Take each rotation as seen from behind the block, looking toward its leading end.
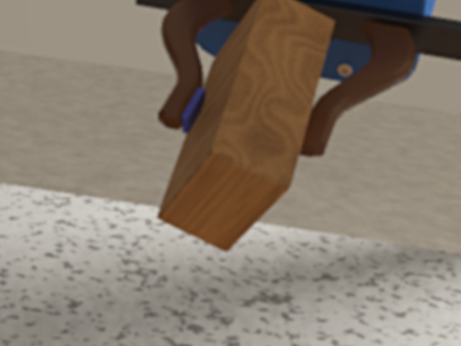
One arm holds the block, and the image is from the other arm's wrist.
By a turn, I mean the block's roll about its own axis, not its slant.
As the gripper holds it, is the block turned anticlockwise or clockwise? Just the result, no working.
Anticlockwise
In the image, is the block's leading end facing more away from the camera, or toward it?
Toward
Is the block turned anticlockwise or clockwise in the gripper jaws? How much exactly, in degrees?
Anticlockwise, 27°
